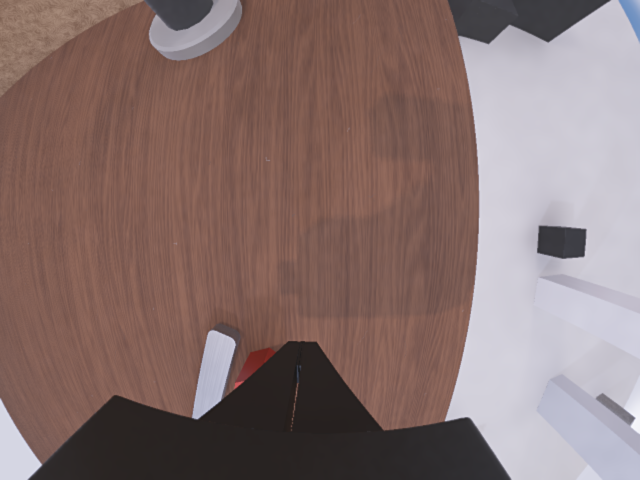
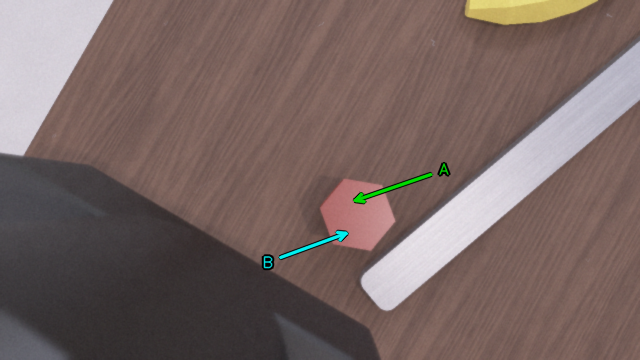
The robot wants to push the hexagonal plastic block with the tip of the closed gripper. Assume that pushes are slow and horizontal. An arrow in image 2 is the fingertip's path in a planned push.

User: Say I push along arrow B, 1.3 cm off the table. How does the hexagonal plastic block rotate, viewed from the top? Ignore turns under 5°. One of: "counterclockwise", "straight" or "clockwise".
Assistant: counterclockwise
